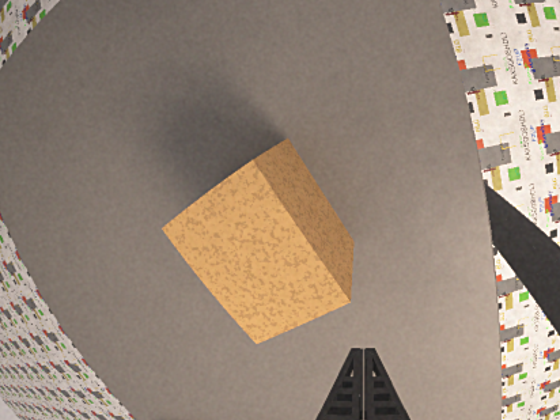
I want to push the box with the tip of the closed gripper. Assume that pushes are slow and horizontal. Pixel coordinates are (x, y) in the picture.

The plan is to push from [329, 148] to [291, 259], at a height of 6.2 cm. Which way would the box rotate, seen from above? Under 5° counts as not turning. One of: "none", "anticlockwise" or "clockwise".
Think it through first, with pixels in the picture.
In the picture, it goes mostly down.
The center of mass is at [270, 235]. Projected to the push's height, it's at [262, 248].
The push's line passes right of the center of mass.
Pushing down, right of the center of mass, turns it clockwise.
Answer: clockwise
